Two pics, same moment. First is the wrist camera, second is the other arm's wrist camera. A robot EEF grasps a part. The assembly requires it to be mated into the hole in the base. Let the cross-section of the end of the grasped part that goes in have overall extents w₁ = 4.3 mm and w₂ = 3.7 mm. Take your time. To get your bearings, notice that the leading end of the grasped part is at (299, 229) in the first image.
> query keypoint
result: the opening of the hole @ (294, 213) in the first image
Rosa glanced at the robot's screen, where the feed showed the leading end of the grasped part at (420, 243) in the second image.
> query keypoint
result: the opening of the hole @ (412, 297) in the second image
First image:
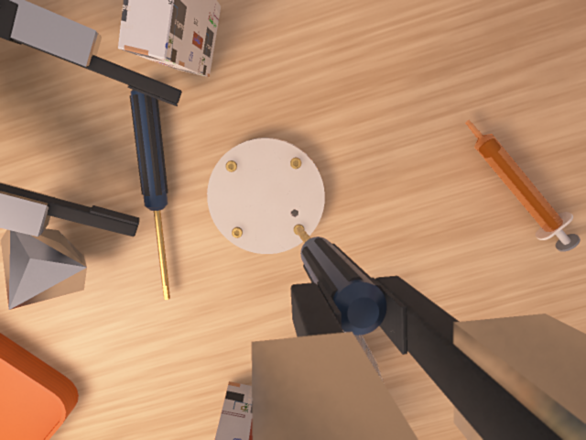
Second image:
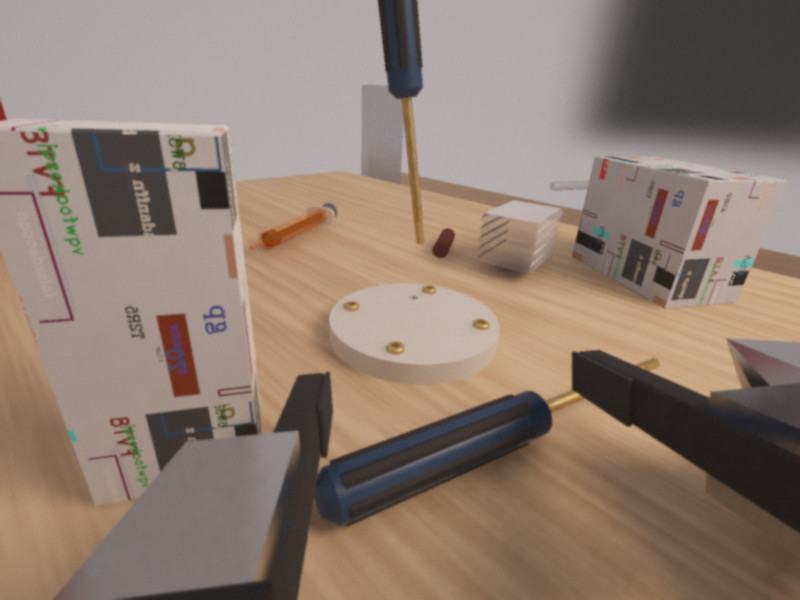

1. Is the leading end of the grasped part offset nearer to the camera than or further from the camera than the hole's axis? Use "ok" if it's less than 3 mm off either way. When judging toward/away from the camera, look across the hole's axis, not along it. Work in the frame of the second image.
further
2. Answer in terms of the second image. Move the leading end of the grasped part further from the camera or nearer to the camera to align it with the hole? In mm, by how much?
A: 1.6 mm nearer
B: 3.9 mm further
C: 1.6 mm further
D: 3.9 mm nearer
D
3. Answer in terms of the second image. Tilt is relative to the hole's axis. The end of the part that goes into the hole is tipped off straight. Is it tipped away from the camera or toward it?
toward
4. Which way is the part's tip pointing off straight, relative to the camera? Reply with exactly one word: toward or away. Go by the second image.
toward
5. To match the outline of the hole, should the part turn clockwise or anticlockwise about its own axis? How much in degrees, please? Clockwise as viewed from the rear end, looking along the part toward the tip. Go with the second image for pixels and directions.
Hard to tell from this view: probably between 23.0° clockwise and 12.0° anticlockwise. I'd look again from closer, or from another side.
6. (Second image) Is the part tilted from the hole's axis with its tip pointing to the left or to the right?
right
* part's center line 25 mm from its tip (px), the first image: (305, 237)
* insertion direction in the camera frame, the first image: [0.00, -0.25, 0.97]
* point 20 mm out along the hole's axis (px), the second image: (415, 257)
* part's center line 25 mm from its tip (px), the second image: (415, 187)
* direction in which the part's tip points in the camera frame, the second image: [0.11, 0.91, 0.39]
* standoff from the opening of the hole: 25.5 mm
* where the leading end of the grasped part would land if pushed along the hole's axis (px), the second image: (416, 293)
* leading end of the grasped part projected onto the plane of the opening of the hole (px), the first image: (298, 218)
